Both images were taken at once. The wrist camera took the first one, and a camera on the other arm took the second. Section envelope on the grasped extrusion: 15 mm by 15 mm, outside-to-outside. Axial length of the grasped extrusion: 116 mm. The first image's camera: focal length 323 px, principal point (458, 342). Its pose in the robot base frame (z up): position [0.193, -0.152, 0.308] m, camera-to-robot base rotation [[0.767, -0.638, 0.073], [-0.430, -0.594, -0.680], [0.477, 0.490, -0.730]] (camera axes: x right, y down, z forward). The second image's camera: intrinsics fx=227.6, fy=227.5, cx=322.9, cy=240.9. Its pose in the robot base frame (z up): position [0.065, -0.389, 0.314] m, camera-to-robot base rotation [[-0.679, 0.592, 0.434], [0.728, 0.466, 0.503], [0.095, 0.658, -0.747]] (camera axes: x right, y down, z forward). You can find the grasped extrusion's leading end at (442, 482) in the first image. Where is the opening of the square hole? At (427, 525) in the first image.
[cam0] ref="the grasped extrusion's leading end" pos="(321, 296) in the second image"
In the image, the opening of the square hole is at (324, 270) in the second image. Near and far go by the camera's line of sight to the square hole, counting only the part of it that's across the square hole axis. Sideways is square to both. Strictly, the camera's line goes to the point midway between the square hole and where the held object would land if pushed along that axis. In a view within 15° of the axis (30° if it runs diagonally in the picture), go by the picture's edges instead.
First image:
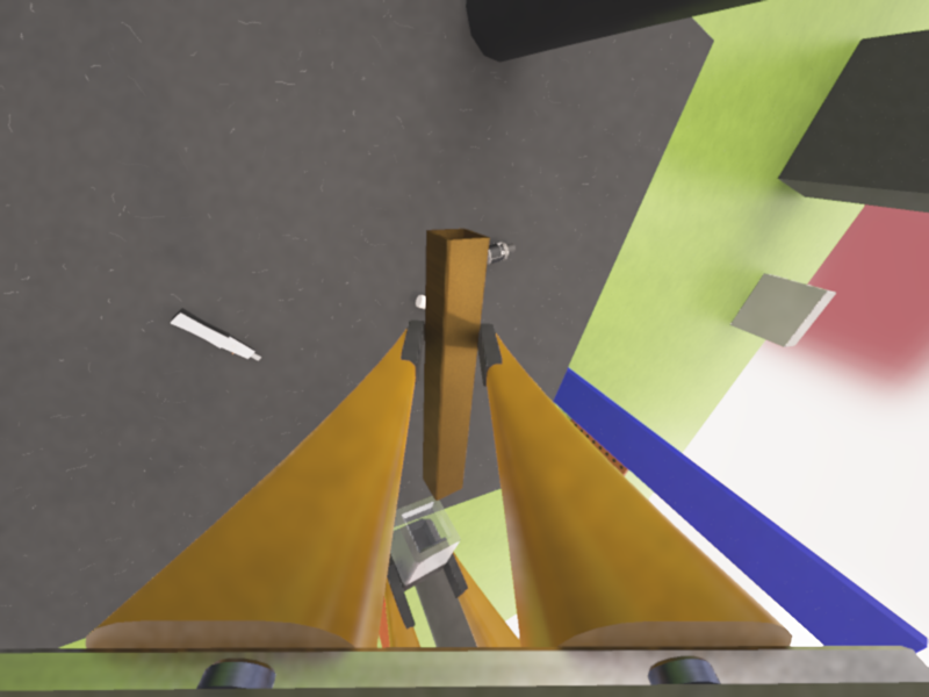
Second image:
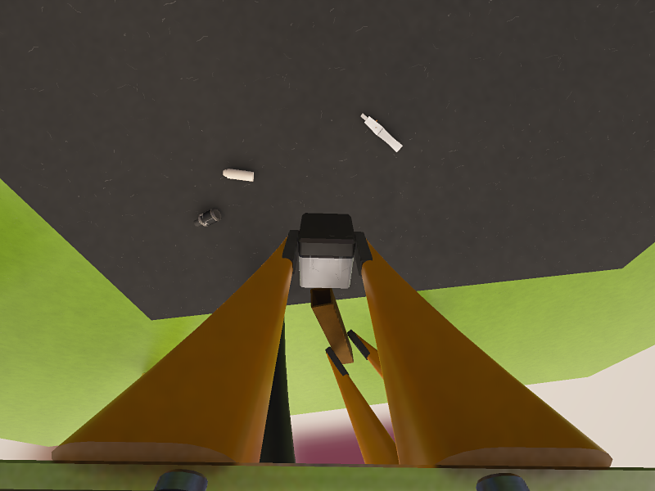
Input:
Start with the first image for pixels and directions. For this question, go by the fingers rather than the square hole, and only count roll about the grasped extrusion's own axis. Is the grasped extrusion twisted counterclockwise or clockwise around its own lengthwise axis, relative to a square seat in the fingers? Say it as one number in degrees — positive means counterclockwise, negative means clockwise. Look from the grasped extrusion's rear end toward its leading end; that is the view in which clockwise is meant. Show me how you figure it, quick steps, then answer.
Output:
Across its leading end, its midline runs from (428, 488) to (455, 476)
Square in the fingers, that would run from (426, 481) to (457, 482)
So it's rolled about 30° counterclockwise
Answer: +30
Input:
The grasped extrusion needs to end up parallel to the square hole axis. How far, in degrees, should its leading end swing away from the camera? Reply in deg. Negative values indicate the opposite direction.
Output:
-7
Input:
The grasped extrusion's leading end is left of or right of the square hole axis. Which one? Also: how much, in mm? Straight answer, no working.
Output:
left, 3.1 mm
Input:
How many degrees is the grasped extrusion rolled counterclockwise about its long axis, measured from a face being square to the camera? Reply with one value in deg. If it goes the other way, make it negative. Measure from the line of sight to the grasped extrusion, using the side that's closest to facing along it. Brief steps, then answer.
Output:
Across its leading end, its midline runs from (428, 488) to (455, 476)
Square to the camera, that would run from (426, 481) to (457, 483)
So it's rolled about 31° counterclockwise
Answer: +31
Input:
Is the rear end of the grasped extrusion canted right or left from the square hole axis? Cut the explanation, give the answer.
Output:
left
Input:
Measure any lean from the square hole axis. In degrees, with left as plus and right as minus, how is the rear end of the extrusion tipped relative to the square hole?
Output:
+15°
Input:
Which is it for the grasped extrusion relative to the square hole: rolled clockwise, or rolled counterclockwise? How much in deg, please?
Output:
clockwise, 3 deg
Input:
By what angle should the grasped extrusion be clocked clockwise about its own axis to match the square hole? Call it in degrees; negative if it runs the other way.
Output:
-3
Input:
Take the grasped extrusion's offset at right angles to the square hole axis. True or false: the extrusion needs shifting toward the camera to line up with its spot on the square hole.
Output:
True
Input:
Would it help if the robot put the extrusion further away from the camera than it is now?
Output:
No
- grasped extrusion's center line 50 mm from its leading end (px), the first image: (447, 402)
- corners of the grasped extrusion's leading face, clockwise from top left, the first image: (421, 476), (448, 465), (463, 487), (435, 501)
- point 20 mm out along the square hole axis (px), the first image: (439, 502)
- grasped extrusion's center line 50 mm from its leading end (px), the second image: (334, 328)
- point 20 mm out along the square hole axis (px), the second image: (323, 293)
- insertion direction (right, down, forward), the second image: [0.03, -0.81, -0.59]
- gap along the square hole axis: 28.3 mm
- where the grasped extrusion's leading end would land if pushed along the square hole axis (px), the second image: (322, 265)
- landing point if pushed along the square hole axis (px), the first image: (425, 516)
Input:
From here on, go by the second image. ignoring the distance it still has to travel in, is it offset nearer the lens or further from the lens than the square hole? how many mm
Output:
further from the lens, 4.8 mm
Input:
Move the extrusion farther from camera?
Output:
No
